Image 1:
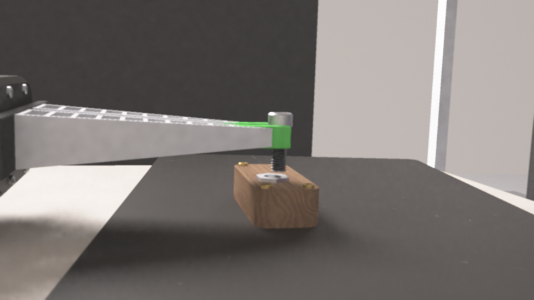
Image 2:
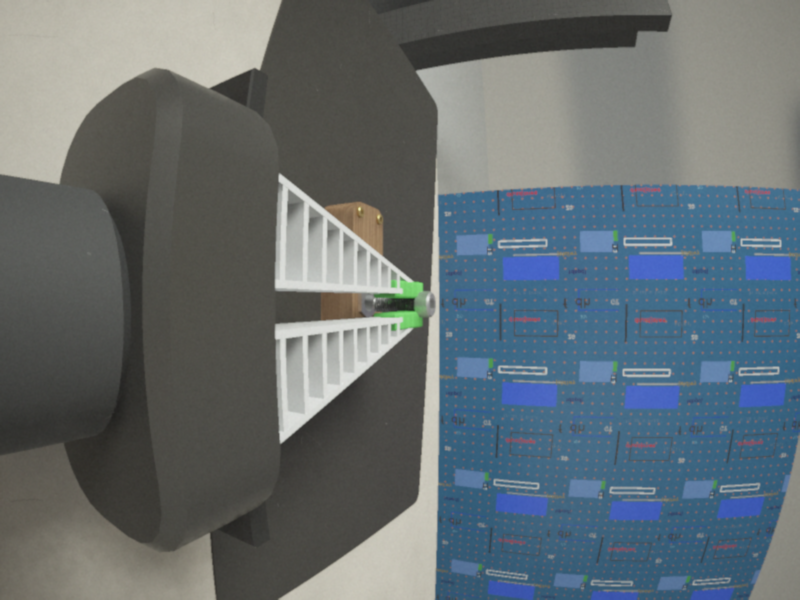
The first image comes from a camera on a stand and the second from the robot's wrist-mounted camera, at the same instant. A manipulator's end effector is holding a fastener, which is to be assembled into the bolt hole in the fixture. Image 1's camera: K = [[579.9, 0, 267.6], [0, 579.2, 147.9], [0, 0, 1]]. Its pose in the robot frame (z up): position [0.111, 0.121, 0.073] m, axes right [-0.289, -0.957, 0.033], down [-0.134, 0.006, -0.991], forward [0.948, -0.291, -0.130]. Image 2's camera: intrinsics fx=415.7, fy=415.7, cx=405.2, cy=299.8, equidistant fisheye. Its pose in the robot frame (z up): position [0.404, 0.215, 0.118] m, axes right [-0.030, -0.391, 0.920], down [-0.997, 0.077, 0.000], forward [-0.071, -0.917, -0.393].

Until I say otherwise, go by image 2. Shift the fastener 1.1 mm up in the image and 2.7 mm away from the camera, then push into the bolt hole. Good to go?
No. That move goes the wrong way. Shift the fastener 1.1 mm up in the image and 2.7 mm toward the camera. Then push it straight in.
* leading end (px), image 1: (278, 171)
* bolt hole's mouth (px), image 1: (272, 176)
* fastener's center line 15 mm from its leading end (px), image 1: (279, 141)
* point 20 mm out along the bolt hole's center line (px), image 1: (274, 137)
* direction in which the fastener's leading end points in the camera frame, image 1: [-0.03, 0.99, 0.13]
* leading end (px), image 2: (376, 304)
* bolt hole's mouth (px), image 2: (369, 302)
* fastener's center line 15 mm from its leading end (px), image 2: (403, 304)
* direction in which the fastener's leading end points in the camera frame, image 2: [-0.92, 0.00, 0.39]
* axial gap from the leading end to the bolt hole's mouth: 2.8 mm
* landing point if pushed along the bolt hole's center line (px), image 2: (371, 304)
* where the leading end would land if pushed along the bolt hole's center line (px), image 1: (278, 176)
